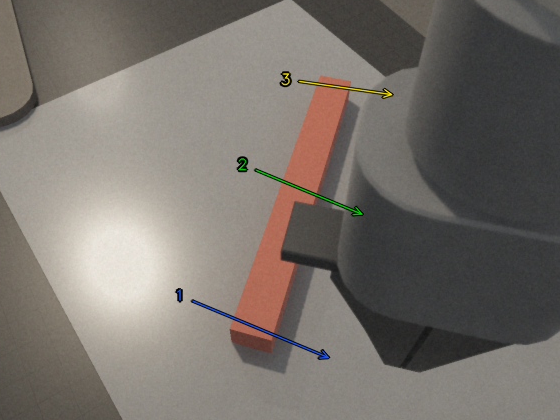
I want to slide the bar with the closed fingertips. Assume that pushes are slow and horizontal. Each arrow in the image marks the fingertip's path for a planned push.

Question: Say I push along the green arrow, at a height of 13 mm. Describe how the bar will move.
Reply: It slides, and turns clockwise by about 25° (seen from above).
